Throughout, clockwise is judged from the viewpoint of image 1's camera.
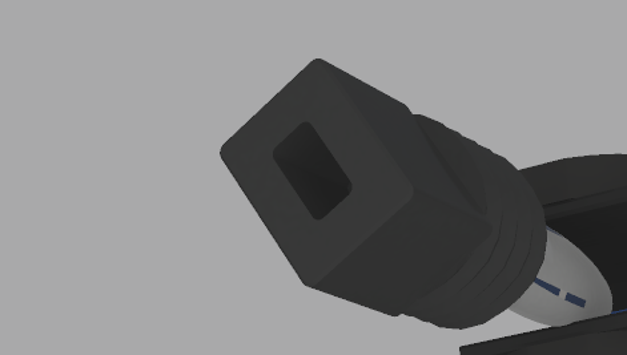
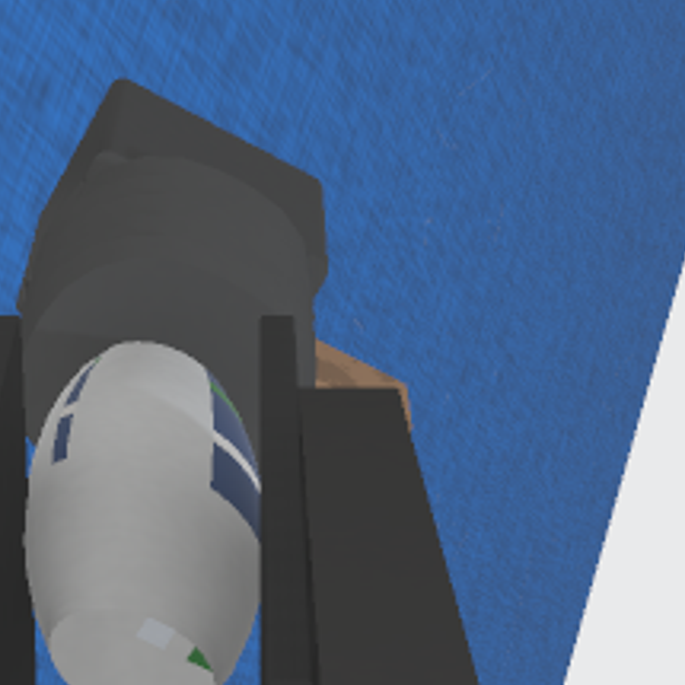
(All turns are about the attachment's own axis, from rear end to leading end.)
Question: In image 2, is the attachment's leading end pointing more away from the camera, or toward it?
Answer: Away
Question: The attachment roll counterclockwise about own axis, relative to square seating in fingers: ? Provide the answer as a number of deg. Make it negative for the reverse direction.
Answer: 29
